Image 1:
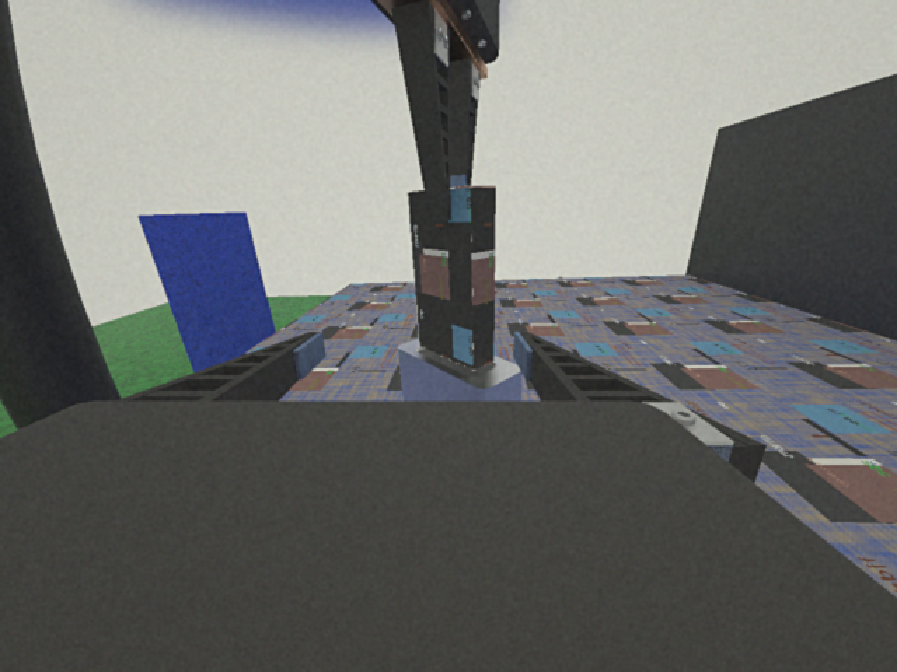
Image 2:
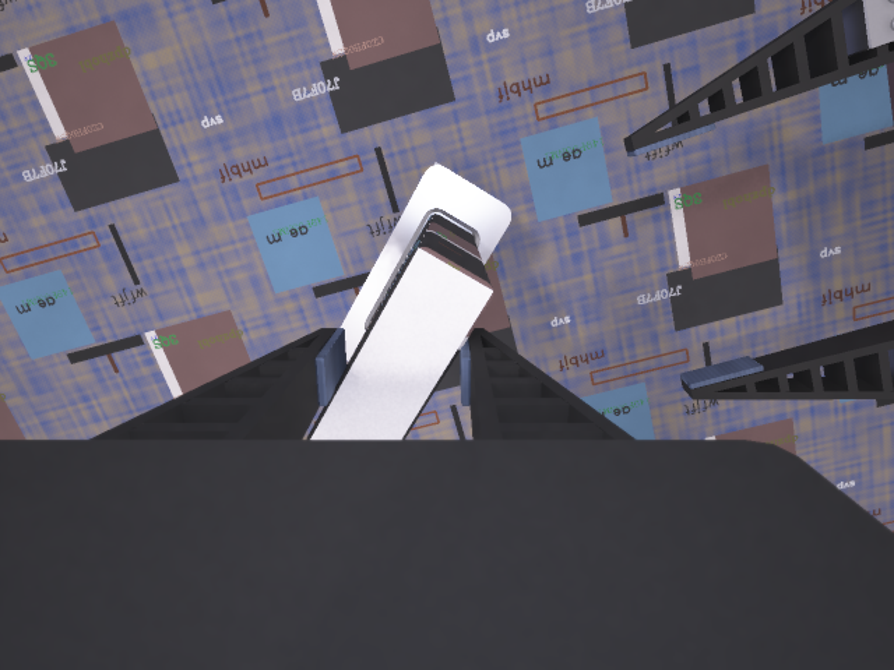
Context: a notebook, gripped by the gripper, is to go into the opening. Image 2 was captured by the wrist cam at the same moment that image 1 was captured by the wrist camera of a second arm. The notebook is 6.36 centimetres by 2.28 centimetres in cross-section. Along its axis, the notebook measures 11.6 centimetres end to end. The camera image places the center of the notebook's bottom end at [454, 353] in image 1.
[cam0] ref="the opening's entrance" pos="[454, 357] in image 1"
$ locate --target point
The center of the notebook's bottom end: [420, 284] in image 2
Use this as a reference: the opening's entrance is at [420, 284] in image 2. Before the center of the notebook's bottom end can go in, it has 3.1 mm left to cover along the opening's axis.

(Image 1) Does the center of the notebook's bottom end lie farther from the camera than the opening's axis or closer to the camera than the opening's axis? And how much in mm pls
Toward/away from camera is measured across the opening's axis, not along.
0.0 mm
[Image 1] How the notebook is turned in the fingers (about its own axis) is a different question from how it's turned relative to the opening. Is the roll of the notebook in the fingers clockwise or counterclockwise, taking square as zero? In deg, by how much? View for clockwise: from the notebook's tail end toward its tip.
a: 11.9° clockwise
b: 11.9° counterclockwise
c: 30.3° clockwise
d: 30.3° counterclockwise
c
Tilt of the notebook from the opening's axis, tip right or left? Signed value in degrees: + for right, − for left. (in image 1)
+0.1
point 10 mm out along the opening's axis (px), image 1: [453, 345]
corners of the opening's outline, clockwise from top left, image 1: [416, 349], [439, 341], [496, 365], [472, 376]
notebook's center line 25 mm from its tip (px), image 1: [453, 322]
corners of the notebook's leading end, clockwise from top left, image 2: [434, 212], [474, 236], [407, 350], [368, 329]
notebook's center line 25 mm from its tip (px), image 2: [416, 295]
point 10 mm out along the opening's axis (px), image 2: [419, 288]
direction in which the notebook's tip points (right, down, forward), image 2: [0.00, -0.29, 0.96]
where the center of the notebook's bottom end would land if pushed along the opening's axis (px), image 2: [420, 282]
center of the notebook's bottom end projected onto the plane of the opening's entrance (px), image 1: [454, 356]
